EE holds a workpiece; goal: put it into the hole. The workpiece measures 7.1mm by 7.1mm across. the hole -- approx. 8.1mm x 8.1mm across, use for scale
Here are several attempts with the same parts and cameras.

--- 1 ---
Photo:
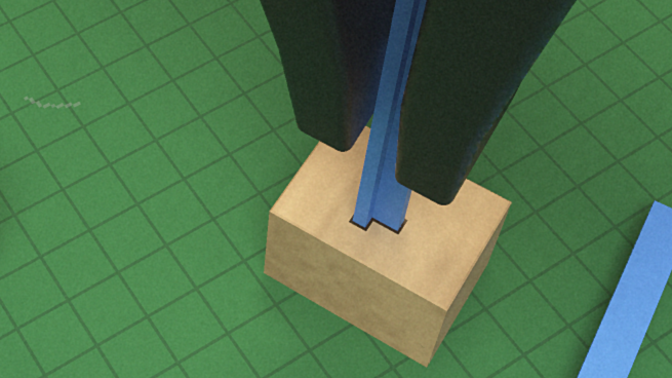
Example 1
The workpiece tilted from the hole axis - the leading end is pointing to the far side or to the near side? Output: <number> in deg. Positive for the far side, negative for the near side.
0

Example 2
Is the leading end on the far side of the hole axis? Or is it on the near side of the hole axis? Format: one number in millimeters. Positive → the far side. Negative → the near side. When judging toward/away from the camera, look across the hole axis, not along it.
0.0

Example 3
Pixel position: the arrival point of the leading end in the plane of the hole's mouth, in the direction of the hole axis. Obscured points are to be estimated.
[381, 215]

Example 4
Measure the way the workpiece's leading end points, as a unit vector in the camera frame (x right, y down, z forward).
[0.01, 0.58, 0.82]

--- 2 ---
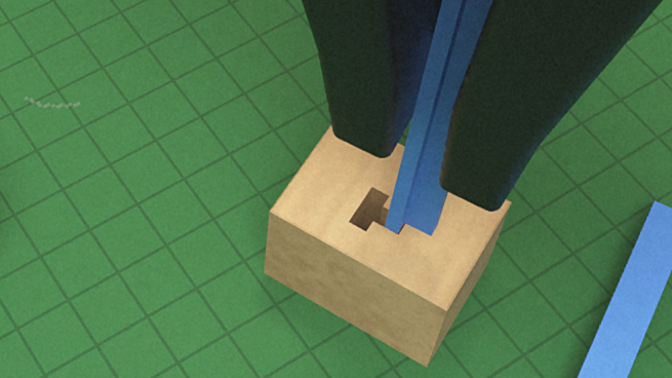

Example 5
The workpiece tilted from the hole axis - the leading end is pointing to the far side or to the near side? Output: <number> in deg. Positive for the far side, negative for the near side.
0

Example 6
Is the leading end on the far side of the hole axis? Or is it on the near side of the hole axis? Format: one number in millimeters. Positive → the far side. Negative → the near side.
-3.3

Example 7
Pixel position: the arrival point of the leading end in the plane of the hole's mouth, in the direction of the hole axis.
[408, 240]

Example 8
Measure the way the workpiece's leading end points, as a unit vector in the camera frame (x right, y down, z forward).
[0.00, 0.57, 0.82]

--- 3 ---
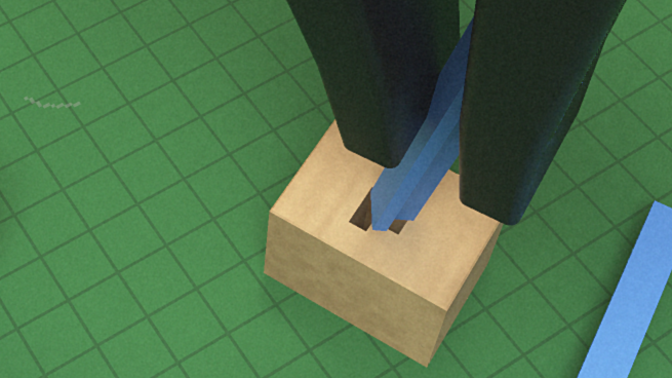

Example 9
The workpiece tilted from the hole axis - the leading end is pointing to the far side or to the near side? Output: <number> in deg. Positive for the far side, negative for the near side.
2

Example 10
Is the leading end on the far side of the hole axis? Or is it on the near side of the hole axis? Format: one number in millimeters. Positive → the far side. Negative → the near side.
0.7

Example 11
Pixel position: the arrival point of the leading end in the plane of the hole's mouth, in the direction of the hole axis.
[391, 214]

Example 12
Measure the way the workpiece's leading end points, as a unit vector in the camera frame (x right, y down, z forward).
[-0.13, 0.50, 0.85]

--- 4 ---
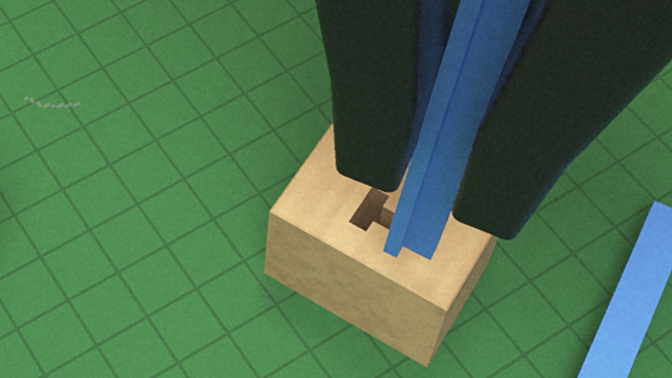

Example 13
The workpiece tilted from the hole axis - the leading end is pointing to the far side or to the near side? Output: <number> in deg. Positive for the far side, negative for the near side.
1

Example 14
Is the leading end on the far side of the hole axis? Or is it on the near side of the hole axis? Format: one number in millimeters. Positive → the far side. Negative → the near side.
-7.8

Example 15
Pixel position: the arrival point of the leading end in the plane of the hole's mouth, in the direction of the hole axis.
[406, 265]

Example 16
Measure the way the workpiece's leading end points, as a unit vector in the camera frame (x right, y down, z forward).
[-0.01, 0.55, 0.83]

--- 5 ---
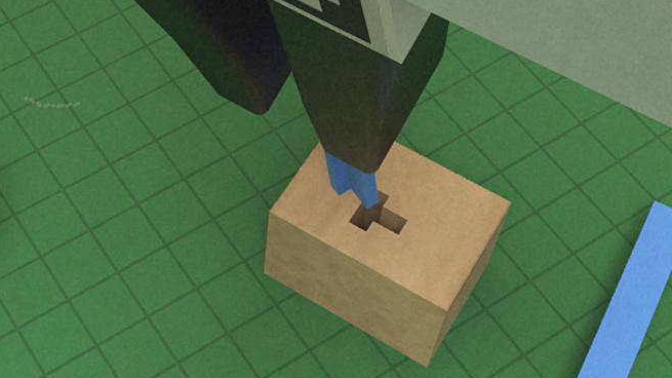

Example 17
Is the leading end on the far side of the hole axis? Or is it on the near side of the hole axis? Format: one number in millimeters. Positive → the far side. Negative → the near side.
1.3

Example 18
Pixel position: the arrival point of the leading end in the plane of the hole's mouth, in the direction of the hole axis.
[358, 203]

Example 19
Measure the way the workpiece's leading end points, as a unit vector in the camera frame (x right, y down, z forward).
[0.19, 0.59, 0.78]

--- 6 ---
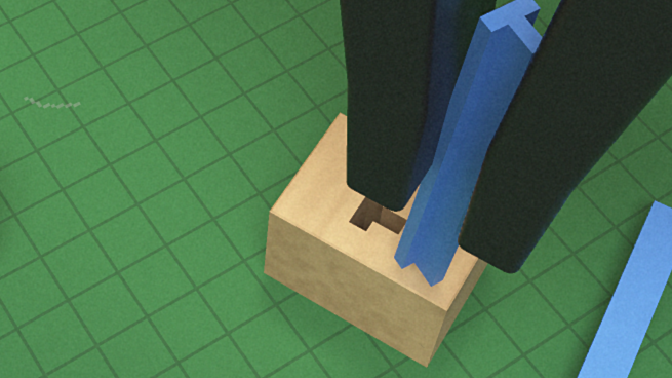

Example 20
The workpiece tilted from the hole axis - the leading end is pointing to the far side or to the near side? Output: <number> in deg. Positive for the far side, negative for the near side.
2

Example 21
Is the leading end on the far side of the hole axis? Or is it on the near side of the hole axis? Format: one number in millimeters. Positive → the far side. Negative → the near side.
-7.7

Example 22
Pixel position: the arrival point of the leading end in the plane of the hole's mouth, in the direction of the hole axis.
[422, 270]

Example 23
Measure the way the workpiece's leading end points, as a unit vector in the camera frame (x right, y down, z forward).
[-0.02, 0.53, 0.84]

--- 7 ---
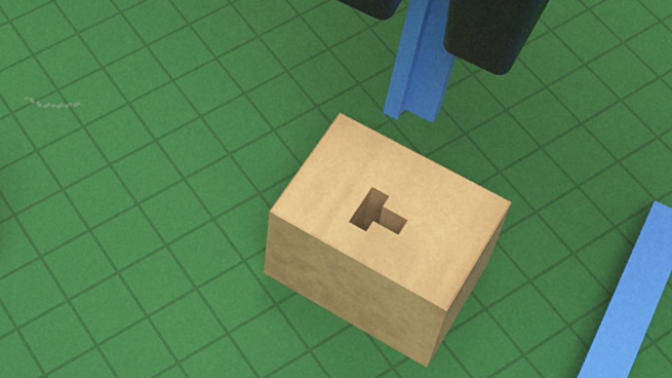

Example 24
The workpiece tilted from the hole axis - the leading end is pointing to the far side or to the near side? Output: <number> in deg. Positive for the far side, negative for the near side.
0

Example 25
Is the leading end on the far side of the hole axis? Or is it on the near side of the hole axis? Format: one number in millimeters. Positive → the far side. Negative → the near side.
4.1

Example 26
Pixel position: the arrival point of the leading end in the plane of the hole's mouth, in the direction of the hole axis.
[392, 196]

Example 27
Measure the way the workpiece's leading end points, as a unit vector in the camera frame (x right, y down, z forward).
[-0.01, 0.57, 0.82]

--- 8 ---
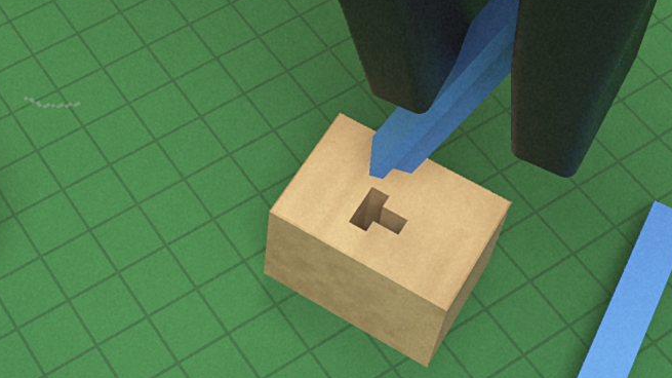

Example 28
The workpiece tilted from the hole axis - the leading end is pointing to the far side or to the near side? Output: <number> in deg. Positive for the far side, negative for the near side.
1

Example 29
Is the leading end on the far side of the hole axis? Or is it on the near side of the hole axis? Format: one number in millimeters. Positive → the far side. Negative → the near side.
2.4

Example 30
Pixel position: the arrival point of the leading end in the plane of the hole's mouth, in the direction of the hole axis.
[382, 202]

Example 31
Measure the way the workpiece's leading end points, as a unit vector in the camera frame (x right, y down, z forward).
[-0.27, 0.48, 0.84]
